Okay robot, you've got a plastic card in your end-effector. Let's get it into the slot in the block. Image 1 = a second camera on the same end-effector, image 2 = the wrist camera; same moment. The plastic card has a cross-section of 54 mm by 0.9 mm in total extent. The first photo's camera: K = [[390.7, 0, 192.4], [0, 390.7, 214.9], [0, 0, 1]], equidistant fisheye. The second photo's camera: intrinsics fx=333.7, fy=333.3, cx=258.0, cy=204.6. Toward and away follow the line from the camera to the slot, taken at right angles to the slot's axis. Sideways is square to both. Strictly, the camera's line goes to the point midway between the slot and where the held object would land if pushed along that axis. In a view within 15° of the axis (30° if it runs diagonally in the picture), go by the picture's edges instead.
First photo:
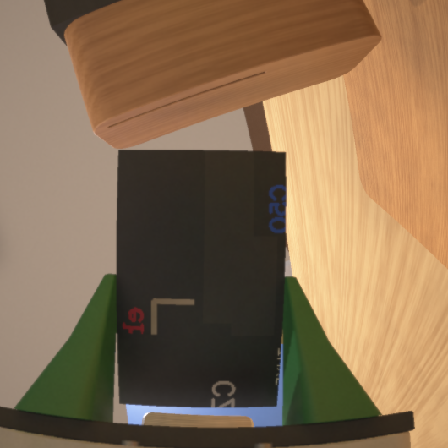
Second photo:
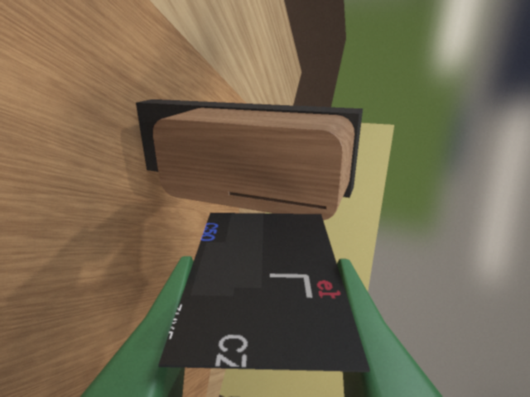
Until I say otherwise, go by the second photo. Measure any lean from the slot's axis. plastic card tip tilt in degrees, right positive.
-17.0
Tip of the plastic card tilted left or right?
Left
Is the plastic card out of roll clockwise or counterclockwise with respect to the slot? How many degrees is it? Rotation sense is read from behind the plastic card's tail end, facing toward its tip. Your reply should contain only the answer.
clockwise, 1.1 deg
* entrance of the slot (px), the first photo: (187, 97)
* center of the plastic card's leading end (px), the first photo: (202, 149)
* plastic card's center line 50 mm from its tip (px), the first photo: (199, 306)
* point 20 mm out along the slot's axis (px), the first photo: (208, 154)
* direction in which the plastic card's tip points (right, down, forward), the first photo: [0.01, -1.00, 0.02]
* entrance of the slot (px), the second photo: (274, 200)
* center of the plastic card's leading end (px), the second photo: (265, 213)
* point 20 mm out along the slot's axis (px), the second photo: (261, 216)
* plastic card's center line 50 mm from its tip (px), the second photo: (264, 279)
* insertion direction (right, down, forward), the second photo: [0.37, -0.40, 0.84]
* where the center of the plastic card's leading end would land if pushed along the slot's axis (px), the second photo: (277, 199)
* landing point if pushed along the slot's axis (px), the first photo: (183, 99)
